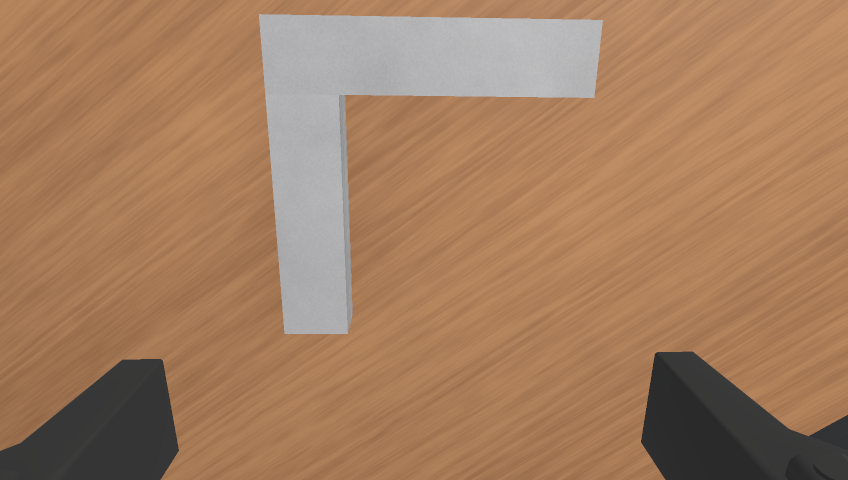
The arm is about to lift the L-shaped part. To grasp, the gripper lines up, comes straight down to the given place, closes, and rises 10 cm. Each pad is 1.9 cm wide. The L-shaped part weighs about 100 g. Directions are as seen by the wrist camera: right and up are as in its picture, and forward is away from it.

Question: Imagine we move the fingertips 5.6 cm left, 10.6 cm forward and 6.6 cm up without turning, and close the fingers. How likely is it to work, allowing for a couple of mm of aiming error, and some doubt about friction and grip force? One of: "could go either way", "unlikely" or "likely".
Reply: likely

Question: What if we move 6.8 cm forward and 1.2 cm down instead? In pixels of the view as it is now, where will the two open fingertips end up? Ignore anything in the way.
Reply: [284, 371] and [549, 367]

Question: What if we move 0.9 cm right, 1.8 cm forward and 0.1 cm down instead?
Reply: [257, 380] and [651, 374]

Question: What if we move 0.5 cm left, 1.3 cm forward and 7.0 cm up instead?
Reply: [179, 27] and [594, 29]
